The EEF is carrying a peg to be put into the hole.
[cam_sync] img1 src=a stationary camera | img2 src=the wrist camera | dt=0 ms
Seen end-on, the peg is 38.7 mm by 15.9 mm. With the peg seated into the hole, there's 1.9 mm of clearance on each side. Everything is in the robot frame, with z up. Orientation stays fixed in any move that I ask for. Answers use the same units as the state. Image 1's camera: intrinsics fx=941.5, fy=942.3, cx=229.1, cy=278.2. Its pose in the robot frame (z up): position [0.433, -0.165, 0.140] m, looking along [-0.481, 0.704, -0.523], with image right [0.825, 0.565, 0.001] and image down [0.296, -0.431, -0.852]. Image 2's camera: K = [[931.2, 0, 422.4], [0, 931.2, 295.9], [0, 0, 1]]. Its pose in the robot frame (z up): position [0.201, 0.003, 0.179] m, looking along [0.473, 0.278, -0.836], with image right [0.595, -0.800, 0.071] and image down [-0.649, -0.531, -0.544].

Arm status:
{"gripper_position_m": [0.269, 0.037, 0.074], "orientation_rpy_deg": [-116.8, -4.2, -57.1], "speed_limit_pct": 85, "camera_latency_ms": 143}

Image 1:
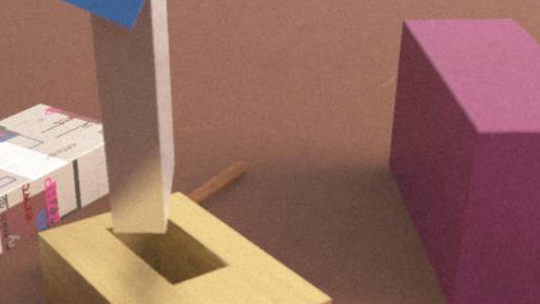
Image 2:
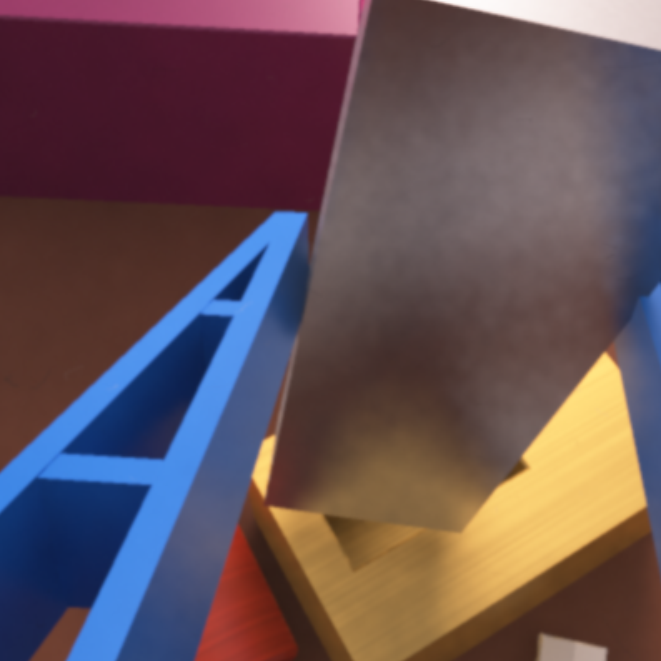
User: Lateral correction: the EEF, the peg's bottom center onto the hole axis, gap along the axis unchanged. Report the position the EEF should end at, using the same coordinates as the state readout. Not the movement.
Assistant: [0.280, 0.032, 0.074]
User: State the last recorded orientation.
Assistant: [-116.8, -4.2, -57.1]
